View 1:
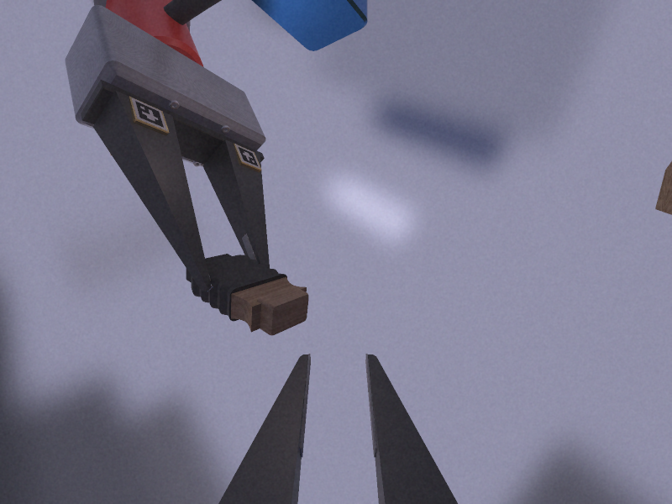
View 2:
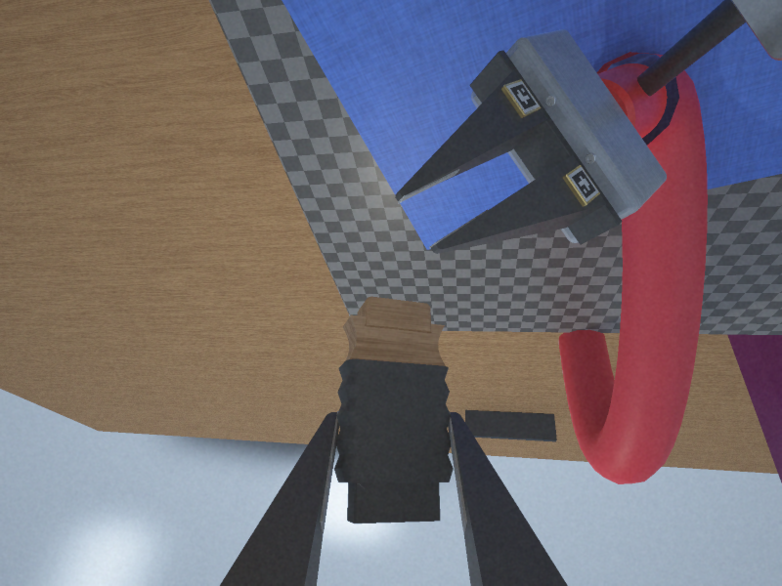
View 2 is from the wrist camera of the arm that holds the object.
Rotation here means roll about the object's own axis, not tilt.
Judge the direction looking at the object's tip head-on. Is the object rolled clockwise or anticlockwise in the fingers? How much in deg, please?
Anticlockwise, 18°
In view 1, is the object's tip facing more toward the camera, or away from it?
Toward
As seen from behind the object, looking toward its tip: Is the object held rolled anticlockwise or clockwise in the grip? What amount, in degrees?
Clockwise, 18°
